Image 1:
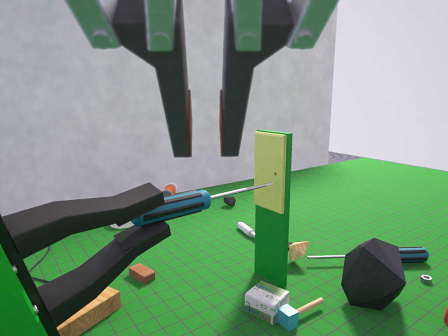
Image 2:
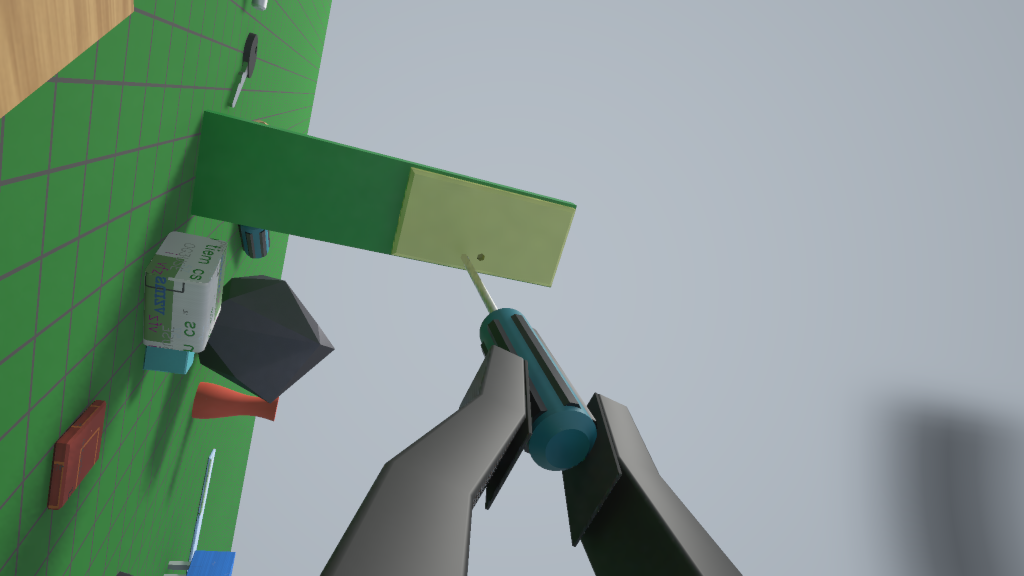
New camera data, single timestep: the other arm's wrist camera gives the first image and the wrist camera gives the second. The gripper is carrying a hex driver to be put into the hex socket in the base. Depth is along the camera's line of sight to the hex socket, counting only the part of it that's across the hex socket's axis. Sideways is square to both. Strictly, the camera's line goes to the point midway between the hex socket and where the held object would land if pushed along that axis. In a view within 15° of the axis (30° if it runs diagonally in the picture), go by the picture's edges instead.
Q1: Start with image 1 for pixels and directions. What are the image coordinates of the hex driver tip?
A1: x=272, y=183
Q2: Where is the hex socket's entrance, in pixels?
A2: x=275, y=173
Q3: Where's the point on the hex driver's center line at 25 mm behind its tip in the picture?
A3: x=253, y=187
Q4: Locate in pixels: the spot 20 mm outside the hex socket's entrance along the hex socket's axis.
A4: x=261, y=177
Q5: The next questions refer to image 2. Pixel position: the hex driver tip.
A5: x=464, y=256
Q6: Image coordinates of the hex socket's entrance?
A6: x=480, y=257
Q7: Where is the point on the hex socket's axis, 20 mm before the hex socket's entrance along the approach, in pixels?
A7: x=489, y=271
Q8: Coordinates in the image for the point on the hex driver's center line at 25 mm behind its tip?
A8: x=473, y=274
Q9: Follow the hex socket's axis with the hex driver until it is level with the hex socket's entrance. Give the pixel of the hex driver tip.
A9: x=462, y=253
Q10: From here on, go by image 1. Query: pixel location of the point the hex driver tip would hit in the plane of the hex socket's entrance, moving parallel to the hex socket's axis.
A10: x=275, y=182
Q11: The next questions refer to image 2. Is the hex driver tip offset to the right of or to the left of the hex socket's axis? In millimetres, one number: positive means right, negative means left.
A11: -7
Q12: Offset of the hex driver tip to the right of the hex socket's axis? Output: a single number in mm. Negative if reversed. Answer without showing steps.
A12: -7
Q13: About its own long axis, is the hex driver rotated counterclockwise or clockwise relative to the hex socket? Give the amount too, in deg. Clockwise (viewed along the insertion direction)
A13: Unclear from this view: probably between 27° clockwise and 7° counterclockwise. A closer look or another angle would help.
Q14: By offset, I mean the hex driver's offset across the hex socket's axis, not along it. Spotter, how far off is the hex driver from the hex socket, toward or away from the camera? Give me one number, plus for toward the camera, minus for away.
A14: +6 mm
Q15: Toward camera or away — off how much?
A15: 6 mm toward the camera.
